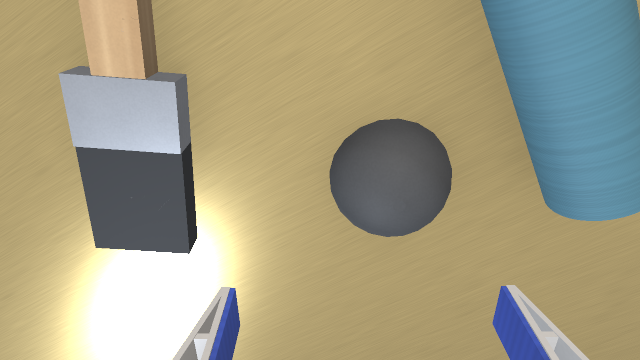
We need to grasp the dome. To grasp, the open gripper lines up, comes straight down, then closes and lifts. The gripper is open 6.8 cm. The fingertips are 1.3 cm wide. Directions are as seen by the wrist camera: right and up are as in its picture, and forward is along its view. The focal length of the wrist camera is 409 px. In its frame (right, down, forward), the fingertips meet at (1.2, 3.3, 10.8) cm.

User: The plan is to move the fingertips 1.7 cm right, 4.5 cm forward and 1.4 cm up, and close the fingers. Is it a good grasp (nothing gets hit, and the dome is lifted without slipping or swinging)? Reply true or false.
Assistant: false

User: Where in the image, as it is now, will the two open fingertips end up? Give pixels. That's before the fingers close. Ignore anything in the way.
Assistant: (307, 232) and (489, 230)
